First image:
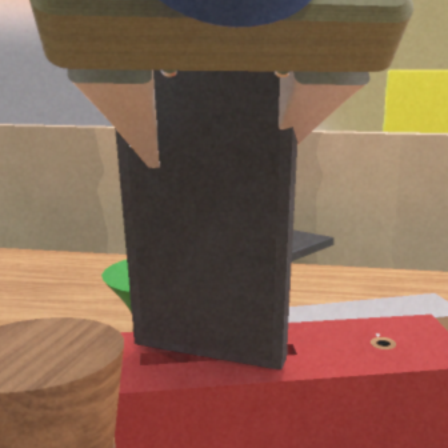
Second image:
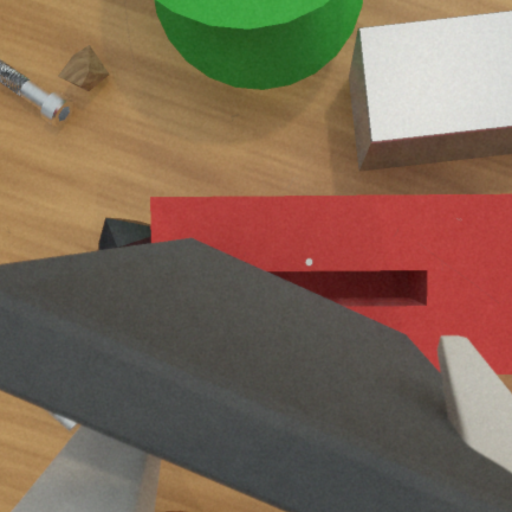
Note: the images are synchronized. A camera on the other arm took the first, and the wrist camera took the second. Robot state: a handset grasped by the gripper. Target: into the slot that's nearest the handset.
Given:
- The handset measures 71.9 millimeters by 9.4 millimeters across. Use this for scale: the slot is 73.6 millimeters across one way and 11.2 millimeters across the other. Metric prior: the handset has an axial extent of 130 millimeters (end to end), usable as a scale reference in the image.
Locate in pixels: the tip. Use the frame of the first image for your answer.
(209, 353)
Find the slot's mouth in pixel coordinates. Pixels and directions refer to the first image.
(219, 354)
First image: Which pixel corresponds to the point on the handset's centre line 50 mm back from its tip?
(207, 254)
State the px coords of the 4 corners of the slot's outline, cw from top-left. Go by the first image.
(140, 353), (292, 343), (297, 354), (139, 365)
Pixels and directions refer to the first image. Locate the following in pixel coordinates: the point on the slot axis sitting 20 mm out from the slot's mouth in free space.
(218, 316)
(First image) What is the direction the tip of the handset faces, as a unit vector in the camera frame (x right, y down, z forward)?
[-0.03, 0.88, 0.47]
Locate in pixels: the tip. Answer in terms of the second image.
(293, 300)
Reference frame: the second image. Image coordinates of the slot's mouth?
(309, 289)
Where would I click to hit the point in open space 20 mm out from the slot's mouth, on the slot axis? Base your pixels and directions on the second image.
(309, 293)
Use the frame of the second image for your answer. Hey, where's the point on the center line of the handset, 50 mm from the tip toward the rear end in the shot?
(290, 327)
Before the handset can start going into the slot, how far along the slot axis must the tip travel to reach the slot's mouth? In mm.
2.6 mm
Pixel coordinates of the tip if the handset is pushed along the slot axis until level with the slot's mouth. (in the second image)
(294, 299)
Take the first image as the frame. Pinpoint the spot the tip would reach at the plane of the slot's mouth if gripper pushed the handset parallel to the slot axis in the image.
(209, 358)
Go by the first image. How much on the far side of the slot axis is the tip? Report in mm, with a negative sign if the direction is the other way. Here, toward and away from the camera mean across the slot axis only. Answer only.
-3.6
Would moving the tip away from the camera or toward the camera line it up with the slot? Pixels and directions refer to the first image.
Away
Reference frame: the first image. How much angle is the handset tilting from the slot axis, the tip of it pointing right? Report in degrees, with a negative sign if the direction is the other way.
-0.3
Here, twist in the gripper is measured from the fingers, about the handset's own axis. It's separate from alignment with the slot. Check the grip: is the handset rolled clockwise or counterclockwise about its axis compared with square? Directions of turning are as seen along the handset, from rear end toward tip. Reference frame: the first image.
Clockwise
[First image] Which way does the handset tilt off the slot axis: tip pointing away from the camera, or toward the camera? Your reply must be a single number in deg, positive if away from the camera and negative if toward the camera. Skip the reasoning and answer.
+2.6
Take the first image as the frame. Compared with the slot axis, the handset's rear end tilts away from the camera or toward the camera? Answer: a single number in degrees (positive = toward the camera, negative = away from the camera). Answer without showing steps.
+2.6
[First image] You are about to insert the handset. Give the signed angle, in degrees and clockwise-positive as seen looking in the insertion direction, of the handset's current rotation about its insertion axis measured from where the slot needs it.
+24.9°
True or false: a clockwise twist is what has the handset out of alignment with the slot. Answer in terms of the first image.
True
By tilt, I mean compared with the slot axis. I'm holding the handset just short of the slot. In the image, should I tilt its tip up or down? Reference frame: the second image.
Down
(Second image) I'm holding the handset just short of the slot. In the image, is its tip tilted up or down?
Up
